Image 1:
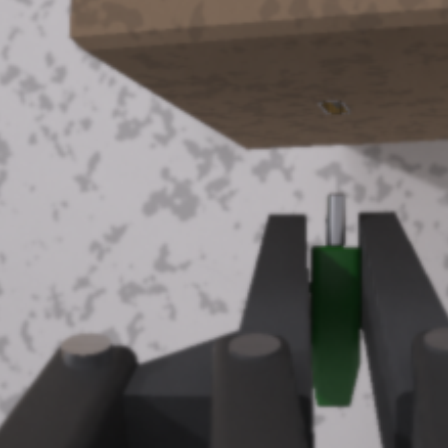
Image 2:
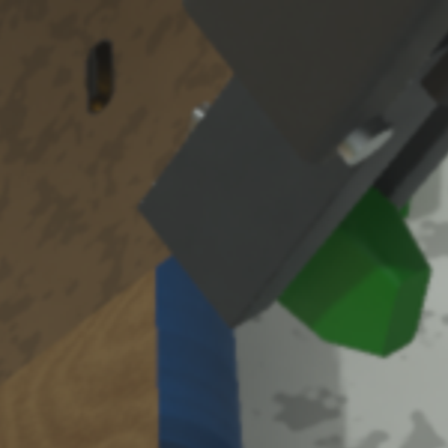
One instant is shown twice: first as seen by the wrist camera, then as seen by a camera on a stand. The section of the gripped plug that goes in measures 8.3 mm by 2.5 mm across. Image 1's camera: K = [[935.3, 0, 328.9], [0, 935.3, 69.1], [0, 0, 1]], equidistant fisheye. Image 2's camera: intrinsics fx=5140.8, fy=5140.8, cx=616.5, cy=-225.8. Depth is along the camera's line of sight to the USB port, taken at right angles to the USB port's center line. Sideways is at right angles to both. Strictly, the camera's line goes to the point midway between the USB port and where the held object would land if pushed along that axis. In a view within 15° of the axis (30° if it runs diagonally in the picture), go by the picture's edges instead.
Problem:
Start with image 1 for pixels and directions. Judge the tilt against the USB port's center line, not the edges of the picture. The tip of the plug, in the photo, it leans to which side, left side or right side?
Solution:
right
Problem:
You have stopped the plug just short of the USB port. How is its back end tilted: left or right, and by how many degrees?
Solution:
Left, 2°
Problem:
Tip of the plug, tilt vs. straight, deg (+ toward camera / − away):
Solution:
2°
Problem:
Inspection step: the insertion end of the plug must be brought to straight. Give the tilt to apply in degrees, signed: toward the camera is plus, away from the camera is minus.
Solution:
-2°
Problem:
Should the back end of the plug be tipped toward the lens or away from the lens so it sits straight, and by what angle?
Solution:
Toward the lens, 2°
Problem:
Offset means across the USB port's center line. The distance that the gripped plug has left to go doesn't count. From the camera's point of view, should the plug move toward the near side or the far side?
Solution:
Toward the far side.
